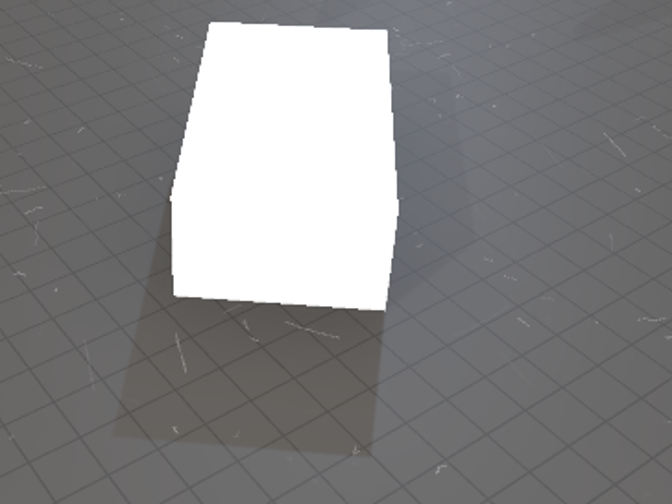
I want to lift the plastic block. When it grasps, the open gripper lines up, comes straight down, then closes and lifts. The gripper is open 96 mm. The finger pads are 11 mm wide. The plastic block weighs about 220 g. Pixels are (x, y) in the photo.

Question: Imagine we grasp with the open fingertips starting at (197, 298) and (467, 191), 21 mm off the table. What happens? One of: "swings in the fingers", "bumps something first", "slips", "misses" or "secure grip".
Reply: slips
